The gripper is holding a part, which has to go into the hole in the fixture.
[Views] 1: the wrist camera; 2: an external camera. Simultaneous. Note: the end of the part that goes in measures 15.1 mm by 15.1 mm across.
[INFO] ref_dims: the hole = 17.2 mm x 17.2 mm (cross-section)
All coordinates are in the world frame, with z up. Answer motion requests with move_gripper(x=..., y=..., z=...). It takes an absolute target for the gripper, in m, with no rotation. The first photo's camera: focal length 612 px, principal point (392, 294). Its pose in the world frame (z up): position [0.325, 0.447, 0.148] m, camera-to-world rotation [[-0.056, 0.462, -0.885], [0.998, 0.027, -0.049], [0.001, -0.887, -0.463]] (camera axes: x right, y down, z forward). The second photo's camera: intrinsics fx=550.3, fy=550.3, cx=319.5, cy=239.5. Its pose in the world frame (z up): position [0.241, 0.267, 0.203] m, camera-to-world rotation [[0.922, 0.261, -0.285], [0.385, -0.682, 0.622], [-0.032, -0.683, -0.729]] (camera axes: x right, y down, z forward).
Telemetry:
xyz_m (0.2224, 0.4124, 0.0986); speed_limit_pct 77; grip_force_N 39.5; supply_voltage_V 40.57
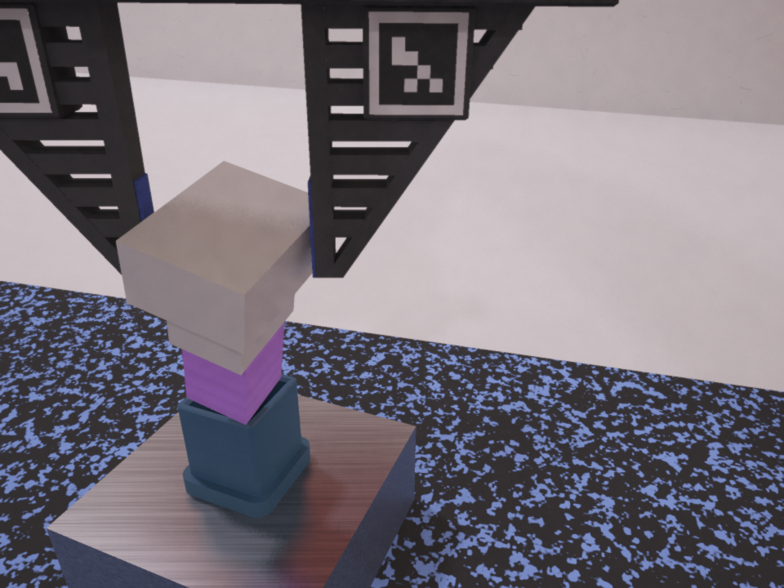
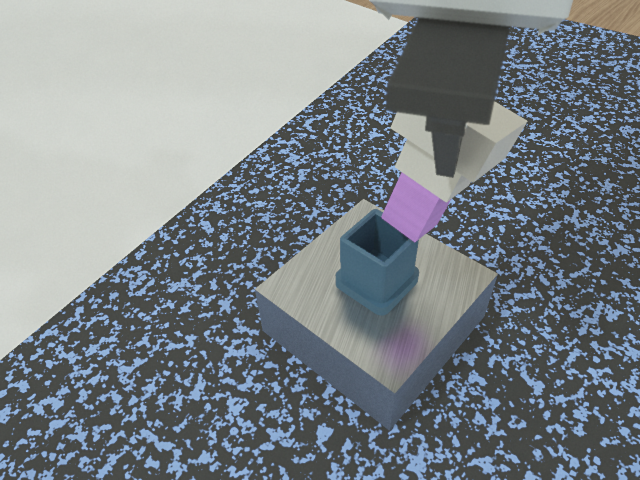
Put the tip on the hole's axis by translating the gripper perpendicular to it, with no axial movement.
move_gripper(x=0.2130, y=0.4096, z=0.0986)
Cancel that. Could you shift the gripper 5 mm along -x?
move_gripper(x=0.2174, y=0.4124, z=0.0986)
